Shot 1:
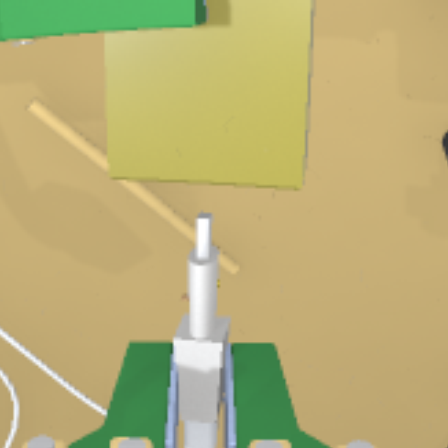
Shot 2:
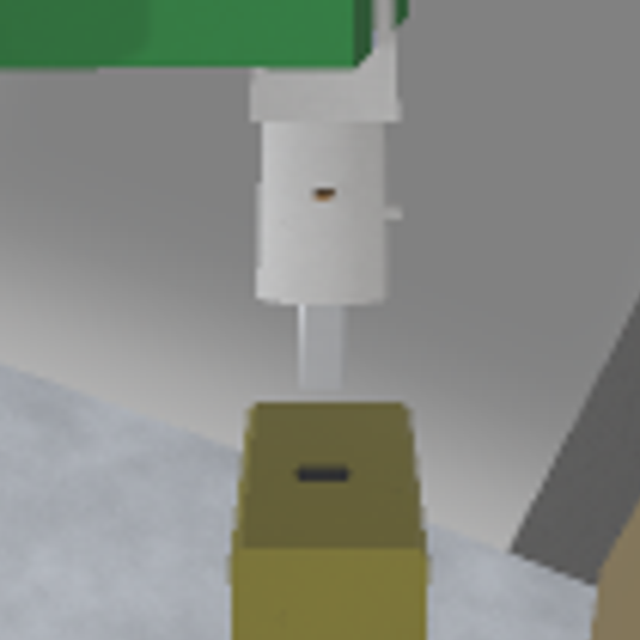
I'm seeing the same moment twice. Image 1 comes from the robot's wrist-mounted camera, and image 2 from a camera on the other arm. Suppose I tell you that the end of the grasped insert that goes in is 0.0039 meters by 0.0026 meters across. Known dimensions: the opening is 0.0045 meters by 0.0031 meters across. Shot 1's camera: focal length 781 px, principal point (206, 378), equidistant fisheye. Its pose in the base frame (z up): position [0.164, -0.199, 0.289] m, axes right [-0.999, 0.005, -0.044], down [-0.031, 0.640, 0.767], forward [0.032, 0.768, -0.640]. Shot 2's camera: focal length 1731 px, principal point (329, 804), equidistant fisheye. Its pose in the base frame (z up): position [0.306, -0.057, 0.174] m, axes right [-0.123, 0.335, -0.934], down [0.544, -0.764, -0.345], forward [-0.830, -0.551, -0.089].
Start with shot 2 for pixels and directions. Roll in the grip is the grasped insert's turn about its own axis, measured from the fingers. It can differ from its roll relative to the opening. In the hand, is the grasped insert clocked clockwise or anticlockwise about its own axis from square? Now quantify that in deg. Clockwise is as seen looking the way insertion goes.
Hard to tell from this view: probably between 8 degrees clockwise and 23 degrees anticlockwise. I'd look again from closer, or from another side.
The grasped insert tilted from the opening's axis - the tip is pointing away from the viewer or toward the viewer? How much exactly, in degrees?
0 degrees
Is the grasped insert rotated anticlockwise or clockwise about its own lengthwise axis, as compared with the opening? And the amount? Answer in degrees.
Can't tell exactly from this view: somewhere between 6 degrees clockwise and 25 degrees anticlockwise. I'd look again from closer, or from another side.
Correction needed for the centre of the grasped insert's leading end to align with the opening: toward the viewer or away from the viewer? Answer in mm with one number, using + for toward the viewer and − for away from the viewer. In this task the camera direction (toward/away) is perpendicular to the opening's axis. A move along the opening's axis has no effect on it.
0
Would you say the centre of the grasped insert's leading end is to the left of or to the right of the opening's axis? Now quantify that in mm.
0 mm
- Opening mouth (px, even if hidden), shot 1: (203, 174)
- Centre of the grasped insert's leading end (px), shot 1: (204, 215)
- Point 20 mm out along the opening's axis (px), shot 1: (202, 274)
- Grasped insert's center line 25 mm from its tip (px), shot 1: (202, 334)
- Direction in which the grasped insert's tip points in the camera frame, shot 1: [0.02, -0.86, -0.51]
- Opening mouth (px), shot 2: (322, 473)
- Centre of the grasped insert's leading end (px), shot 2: (322, 384)
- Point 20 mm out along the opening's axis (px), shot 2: (322, 247)
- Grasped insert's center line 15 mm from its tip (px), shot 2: (323, 211)
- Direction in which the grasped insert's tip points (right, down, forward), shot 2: [-0.01, 0.83, 0.55]
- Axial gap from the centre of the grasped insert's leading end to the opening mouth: 8 mm
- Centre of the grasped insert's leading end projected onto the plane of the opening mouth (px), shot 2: (322, 472)
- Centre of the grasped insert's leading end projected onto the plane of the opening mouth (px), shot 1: (204, 174)
